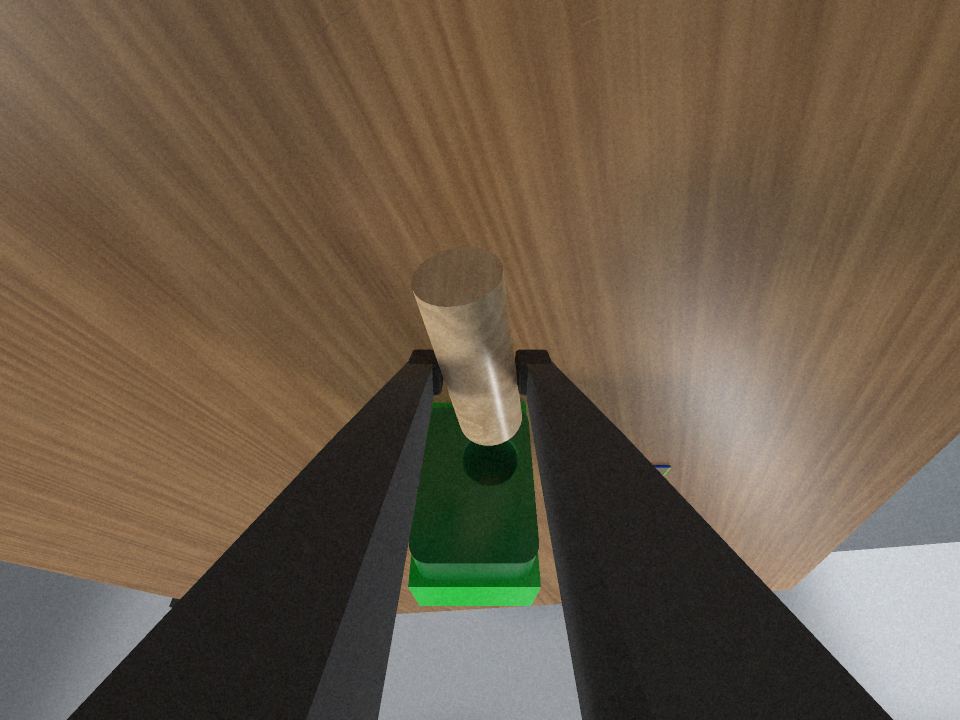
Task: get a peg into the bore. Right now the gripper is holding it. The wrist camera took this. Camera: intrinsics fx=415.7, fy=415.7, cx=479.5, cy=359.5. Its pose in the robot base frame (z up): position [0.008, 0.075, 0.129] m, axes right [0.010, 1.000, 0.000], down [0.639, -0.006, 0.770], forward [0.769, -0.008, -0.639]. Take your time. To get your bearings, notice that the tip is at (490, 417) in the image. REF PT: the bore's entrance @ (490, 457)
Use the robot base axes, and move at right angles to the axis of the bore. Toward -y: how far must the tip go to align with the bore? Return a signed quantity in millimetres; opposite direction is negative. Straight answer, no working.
-0.7

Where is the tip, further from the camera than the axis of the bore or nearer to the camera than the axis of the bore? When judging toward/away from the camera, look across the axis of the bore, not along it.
Nearer

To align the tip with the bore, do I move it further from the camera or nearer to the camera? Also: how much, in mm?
Further, 4.0 mm

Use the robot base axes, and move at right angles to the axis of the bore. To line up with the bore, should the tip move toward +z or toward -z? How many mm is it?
-z, 3.9 mm

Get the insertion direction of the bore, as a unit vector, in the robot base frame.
[1.00, -0.01, 0.00]

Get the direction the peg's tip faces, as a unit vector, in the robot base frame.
[0.99, 0.13, 0.01]
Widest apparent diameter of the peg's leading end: 63 px
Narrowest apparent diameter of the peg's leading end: 53 px
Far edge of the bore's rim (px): (491, 433)
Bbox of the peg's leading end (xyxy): [459, 391, 521, 445]
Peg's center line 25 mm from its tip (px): (480, 374)
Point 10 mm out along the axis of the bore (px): (490, 446)
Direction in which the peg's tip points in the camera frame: [0.14, 0.64, 0.76]
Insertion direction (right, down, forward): [0.00, 0.64, 0.77]

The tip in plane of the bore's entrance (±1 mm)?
No
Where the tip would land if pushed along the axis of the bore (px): (488, 466)
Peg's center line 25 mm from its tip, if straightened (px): (492, 374)
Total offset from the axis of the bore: 4.0 mm
